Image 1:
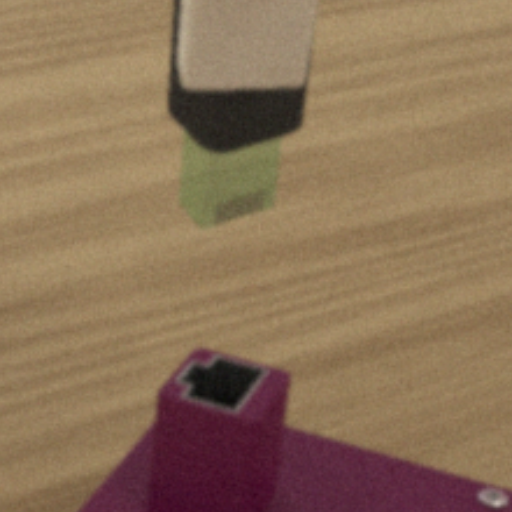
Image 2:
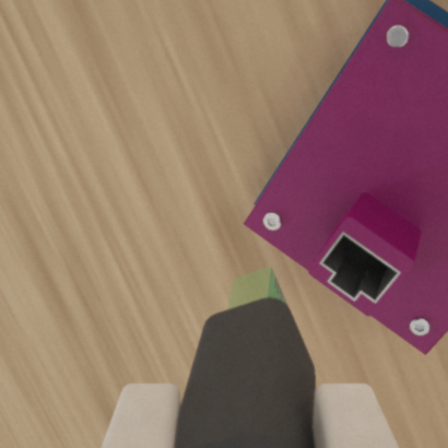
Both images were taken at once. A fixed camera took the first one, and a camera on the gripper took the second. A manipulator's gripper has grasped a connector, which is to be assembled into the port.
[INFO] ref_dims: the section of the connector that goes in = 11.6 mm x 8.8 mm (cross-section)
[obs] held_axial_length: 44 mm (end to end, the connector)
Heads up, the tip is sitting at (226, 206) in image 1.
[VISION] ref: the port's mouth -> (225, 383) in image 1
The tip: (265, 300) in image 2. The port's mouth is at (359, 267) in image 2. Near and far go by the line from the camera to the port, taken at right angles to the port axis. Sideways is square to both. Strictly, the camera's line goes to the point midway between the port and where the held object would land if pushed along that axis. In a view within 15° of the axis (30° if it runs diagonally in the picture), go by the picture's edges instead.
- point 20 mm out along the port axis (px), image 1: (240, 253)
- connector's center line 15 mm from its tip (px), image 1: (234, 118)
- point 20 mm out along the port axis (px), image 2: (340, 309)
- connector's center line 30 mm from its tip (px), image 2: (251, 412)
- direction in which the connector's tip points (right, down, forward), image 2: [0.11, -0.37, 0.92]
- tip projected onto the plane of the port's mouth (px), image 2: (295, 259)
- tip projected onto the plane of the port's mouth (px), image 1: (211, 338)

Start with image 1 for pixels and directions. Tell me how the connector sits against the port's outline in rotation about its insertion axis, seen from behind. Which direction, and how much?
Clockwise, 37 degrees

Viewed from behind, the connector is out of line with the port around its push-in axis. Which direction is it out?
Clockwise

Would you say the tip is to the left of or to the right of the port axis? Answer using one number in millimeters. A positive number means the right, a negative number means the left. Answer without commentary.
-2.7

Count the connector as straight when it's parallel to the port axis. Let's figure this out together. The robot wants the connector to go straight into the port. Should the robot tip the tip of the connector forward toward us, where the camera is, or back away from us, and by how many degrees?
Forward toward us, 14 degrees.

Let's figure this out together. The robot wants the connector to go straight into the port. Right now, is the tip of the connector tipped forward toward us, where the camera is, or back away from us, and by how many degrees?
Back away from us, 14 degrees.

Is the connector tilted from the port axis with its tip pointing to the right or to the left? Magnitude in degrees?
right, 1°

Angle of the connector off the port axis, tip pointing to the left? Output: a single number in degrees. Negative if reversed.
-1

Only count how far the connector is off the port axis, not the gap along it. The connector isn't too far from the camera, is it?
Yes, it is.

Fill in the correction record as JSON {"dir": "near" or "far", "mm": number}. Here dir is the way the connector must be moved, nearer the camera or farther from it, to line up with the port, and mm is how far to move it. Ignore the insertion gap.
{"dir": "near", "mm": 12.2}
